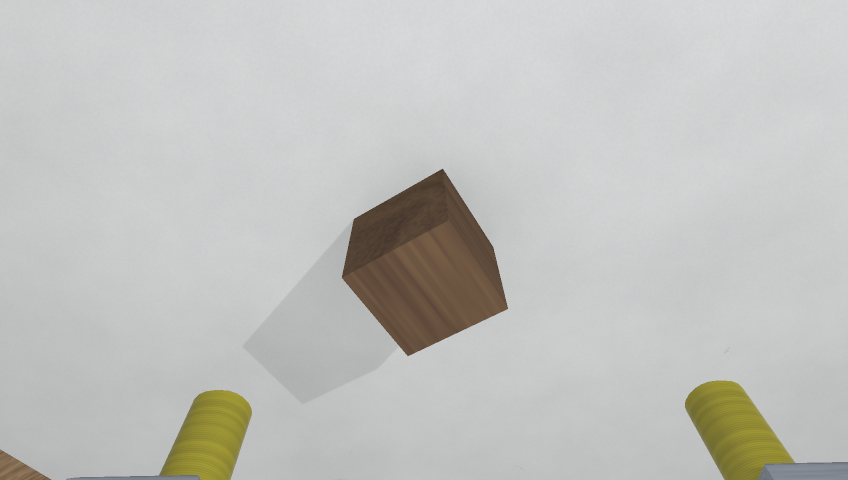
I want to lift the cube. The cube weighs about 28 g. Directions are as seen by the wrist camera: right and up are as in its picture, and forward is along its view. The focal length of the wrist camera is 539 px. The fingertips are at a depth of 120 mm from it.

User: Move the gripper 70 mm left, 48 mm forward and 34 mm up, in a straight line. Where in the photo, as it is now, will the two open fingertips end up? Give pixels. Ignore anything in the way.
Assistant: [74, 249] and [384, 244]

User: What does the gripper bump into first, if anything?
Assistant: The cube

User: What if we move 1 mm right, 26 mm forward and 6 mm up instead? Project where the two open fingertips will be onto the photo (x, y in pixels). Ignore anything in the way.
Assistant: [287, 356] and [643, 349]

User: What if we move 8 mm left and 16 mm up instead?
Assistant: [217, 333] and [649, 325]
